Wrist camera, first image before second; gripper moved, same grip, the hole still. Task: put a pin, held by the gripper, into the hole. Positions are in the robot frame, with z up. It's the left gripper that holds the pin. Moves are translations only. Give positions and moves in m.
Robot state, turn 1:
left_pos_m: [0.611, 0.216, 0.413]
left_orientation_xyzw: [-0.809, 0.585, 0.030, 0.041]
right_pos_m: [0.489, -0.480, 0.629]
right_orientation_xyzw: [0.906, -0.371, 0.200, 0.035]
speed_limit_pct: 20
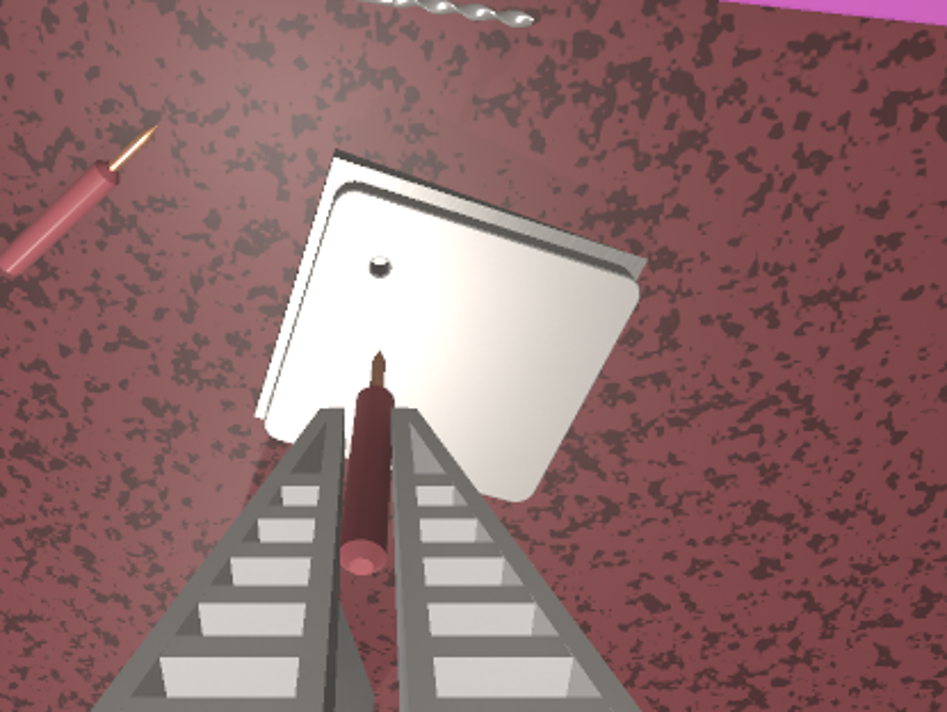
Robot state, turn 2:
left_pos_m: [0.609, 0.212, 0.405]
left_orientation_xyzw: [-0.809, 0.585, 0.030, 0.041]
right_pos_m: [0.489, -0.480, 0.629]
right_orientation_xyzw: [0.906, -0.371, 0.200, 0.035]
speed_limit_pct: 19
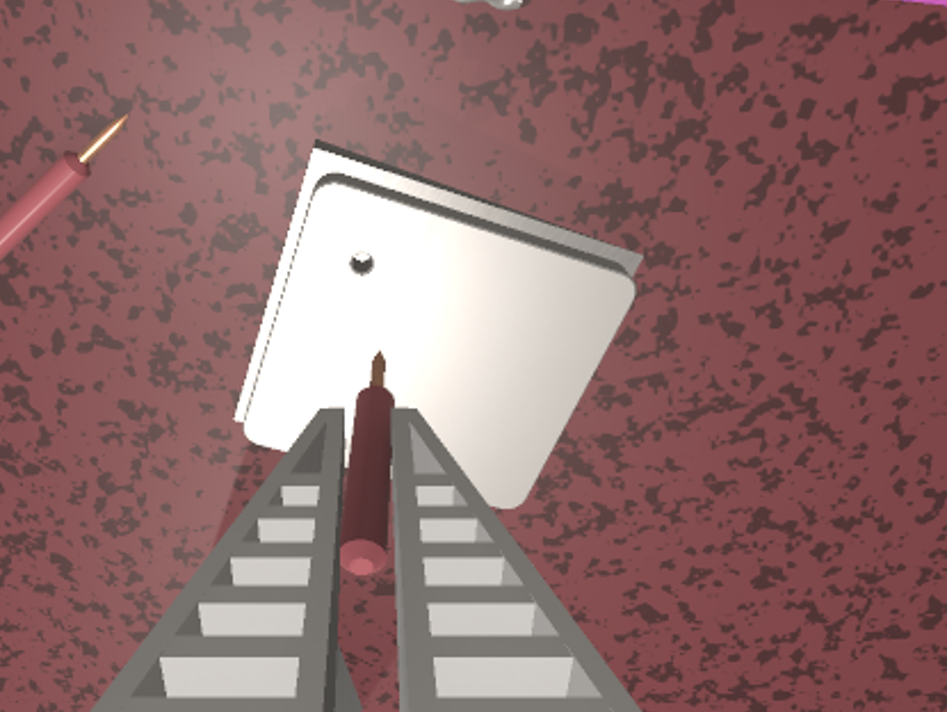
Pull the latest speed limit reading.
19%
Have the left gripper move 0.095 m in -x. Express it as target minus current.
[-0.095, 0.000, 0.000]
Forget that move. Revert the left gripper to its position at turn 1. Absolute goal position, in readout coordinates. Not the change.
[0.611, 0.216, 0.413]
